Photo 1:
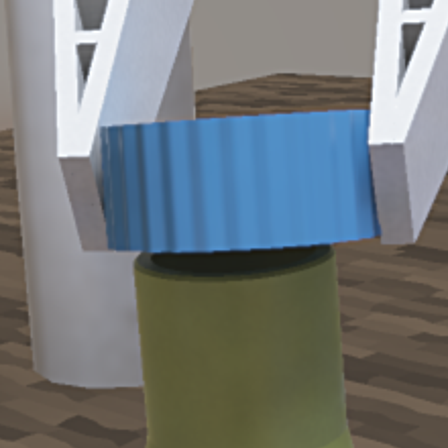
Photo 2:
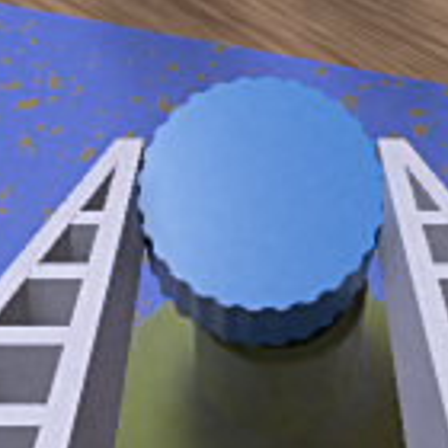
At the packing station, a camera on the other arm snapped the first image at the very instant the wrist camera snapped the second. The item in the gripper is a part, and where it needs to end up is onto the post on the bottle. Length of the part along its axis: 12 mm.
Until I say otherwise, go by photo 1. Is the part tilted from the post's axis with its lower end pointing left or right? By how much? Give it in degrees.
1° left

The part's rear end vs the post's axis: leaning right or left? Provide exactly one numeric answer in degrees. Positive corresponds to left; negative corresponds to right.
-1

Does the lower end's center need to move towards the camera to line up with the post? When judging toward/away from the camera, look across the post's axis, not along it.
No

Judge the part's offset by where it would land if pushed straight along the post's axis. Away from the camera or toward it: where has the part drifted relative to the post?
Toward it

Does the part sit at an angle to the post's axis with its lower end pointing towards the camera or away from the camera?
Towards
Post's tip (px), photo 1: (232, 252)
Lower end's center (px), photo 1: (243, 240)
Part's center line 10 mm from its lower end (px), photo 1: (237, 140)
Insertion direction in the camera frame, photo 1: [0.09, 0.98, 0.16]
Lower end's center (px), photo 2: (259, 228)
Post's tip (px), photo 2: (278, 278)
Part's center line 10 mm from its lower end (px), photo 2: (261, 193)
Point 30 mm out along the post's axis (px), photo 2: (281, 124)
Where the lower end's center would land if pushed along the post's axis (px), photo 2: (259, 239)
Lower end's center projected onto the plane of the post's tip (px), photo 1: (245, 263)
